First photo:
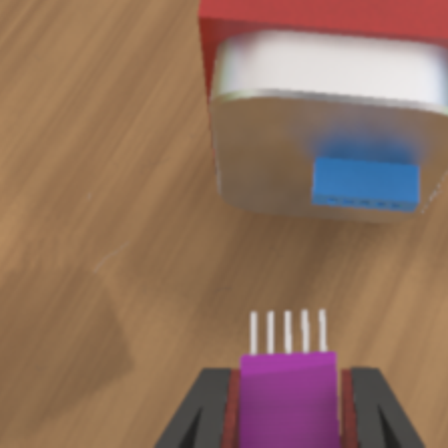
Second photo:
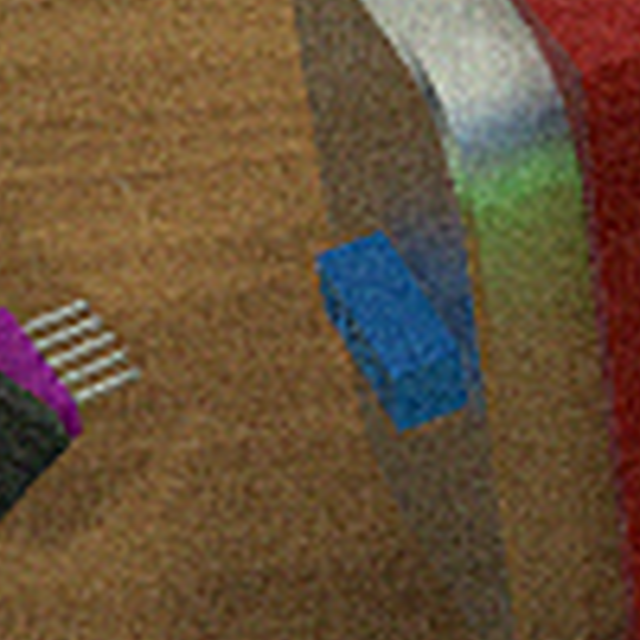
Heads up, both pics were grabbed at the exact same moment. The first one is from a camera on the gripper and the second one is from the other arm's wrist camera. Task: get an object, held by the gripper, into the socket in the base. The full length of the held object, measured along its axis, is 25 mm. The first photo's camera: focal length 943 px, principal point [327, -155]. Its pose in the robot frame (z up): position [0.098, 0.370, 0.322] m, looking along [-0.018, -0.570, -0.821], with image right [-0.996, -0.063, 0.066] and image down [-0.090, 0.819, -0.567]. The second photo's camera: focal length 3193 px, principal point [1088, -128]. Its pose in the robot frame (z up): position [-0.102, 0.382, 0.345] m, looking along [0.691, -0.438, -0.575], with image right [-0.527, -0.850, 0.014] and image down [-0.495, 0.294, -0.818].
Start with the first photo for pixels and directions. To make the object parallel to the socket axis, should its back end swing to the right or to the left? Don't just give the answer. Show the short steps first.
Tip at [287, 311]
10 mm back along its center line: [289, 389]
If it were straight, that would be at [281, 389]
The difference has a component of 7.3 px to the right
At about 7.03 px/mm, that's 7.3 / 7.03 = 1.0 mm
Its back end leans asin(1.0 / 10) = 6° that way, so its tip points to the left
=> left
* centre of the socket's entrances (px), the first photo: [364, 203]
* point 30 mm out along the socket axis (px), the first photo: [355, 425]
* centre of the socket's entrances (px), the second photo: [357, 342]
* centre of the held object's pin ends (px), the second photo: [112, 338]
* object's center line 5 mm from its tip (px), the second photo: [52, 365]
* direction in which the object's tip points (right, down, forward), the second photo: [0.79, -0.34, 0.51]
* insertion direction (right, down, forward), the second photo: [0.85, -0.29, 0.44]
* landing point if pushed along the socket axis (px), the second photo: [309, 267]
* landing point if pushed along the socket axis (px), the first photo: [296, 198]
